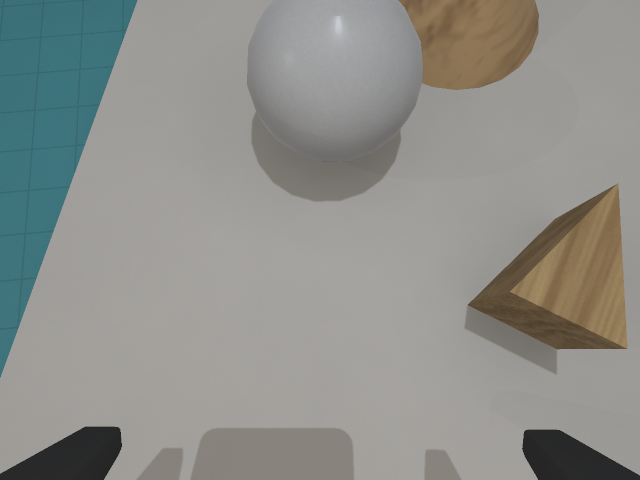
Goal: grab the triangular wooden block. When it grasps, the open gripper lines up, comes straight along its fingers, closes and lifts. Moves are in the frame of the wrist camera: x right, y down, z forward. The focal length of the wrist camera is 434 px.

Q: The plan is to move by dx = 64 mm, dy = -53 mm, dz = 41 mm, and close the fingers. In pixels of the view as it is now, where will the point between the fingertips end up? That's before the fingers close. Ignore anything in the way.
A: (554, 180)

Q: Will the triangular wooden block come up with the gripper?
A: No
